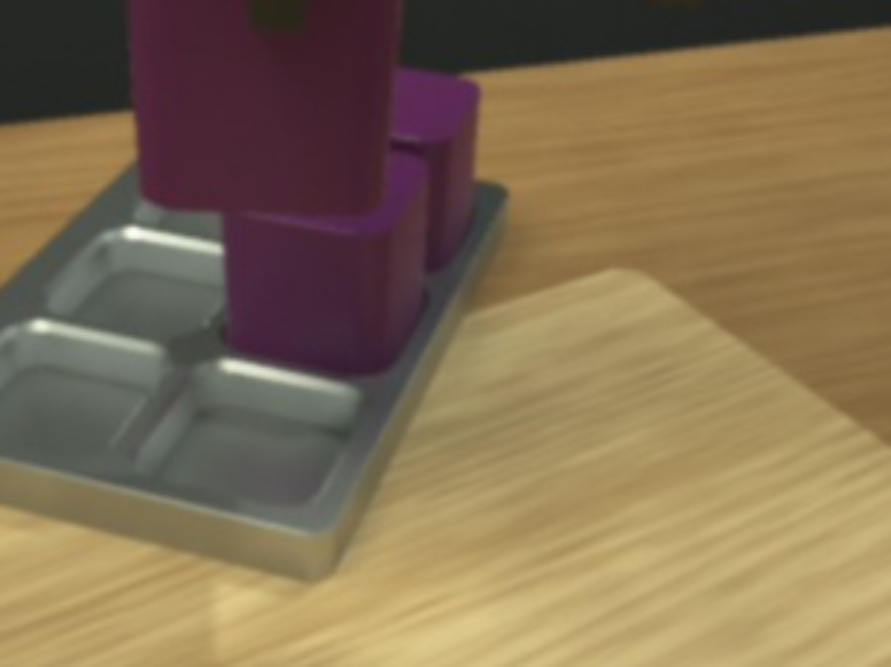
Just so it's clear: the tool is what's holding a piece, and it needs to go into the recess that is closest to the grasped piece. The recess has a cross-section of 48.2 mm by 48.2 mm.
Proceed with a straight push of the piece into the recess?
Not yet. Swing the piece's upper end 2° left and 3° away from the camera, pivoting on its leading end. Roll it 21° clockwise, as seen from its upper end. Move the piece 0.0053 m left and 0.0188 m away from the camera. Then guide it straight in.
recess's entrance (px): [251, 428]
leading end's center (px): [263, 153]
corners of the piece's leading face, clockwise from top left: [154, 95], [374, 104], [387, 219], [134, 211]
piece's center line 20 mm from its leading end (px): [265, 59]
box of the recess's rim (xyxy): [123, 358, 371, 508]
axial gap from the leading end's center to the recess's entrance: 0.0846 m
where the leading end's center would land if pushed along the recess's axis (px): [274, 474]
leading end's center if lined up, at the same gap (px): [236, 114]
